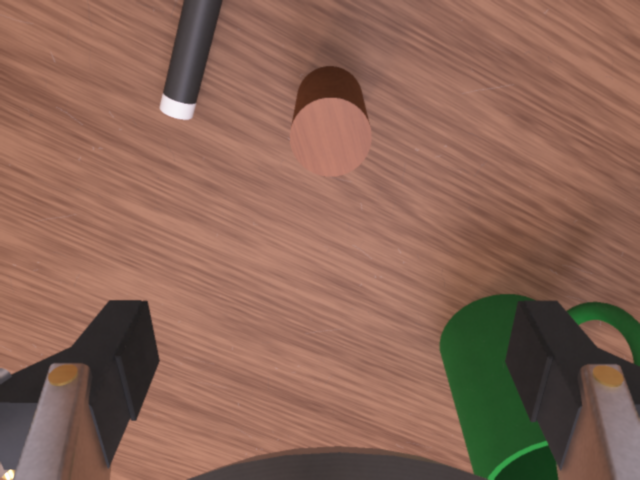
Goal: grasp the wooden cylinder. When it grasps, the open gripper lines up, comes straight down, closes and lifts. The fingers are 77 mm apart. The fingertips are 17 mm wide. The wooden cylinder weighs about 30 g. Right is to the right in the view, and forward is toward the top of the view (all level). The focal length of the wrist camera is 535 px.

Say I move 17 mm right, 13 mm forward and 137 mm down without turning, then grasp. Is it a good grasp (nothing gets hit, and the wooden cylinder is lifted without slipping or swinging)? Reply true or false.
true

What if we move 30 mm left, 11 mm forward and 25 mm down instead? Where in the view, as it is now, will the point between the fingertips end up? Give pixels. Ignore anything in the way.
(211, 230)

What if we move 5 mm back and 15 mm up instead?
(332, 401)

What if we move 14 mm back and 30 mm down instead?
(330, 303)

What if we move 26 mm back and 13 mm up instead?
(331, 460)
